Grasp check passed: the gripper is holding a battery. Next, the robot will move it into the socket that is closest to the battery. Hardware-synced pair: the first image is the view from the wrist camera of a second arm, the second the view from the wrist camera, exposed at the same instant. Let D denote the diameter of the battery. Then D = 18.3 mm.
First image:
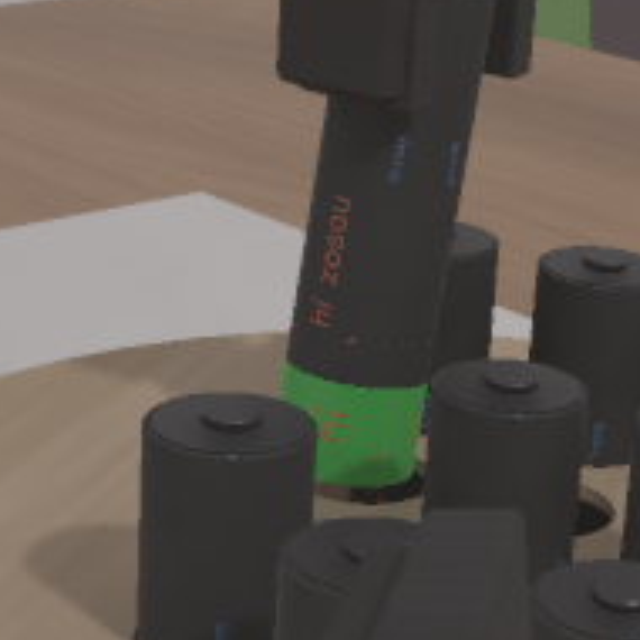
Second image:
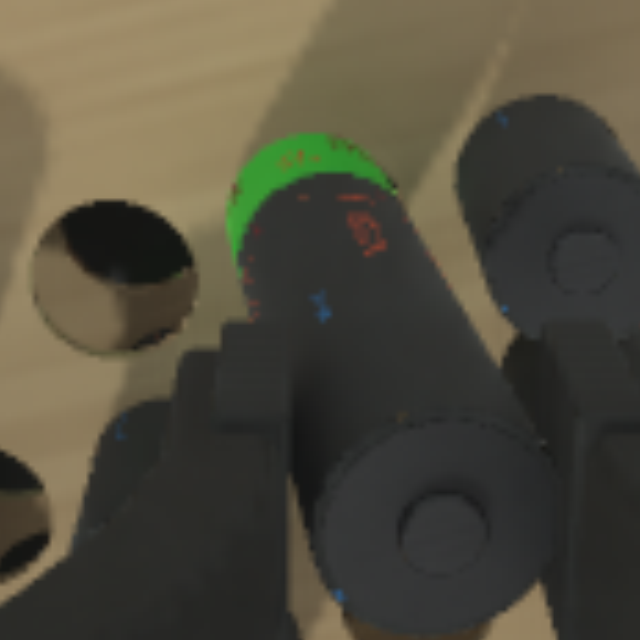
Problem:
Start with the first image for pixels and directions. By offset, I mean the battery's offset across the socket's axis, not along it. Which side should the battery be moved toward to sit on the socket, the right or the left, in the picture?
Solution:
right
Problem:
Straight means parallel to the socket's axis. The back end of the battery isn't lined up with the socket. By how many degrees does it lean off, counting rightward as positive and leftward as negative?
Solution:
+6°
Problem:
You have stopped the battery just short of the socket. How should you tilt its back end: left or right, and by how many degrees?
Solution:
Left, 6°
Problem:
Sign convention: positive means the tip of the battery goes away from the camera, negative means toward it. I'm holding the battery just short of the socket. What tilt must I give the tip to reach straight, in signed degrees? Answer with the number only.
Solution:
6
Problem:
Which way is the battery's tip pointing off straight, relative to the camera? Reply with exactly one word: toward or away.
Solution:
toward
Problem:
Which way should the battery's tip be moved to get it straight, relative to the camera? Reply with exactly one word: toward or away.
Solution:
away
